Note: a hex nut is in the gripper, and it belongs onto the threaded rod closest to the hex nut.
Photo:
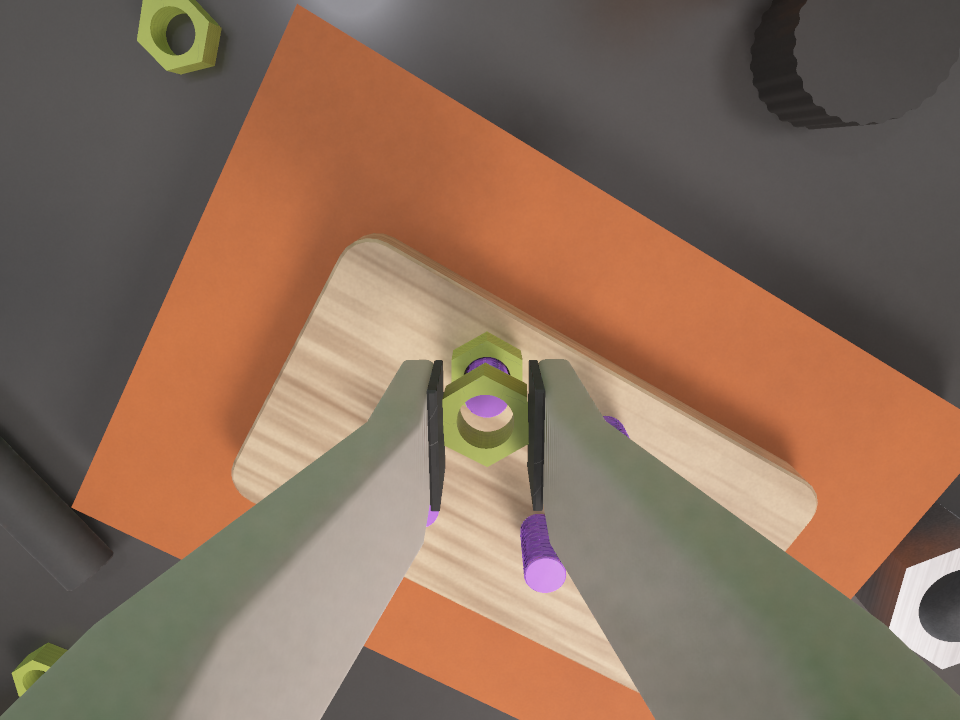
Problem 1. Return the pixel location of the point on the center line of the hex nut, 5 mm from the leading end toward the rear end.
(486, 415)

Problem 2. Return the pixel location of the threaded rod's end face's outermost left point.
(464, 397)

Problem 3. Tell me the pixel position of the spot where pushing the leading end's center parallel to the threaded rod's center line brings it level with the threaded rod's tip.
(487, 393)

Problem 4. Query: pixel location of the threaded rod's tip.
(487, 396)

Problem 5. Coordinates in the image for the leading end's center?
(487, 406)

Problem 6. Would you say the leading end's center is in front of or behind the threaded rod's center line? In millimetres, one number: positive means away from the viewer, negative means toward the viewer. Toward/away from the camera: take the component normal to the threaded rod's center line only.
-1

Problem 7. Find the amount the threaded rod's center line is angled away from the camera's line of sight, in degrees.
19.9 degrees

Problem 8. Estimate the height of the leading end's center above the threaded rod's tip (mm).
7 mm

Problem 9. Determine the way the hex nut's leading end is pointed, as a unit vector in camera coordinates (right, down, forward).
[0.05, -0.29, 0.96]
